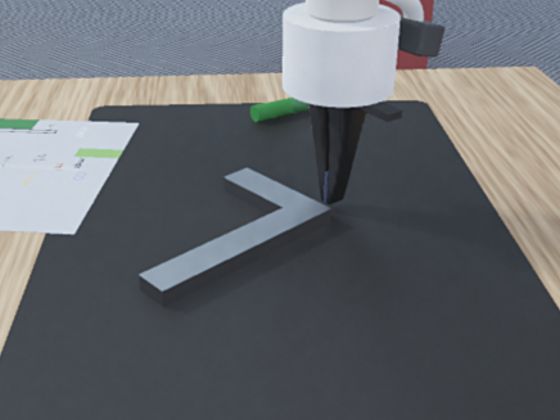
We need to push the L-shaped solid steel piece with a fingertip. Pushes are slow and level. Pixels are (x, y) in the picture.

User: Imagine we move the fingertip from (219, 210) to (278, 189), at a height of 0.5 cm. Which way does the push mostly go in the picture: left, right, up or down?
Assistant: right

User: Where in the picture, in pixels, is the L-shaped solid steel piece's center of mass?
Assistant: (249, 229)

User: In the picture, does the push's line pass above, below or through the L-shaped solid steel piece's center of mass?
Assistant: Above it

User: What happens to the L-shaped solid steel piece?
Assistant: It slides, and turns clockwise by about 15° (seen from above).
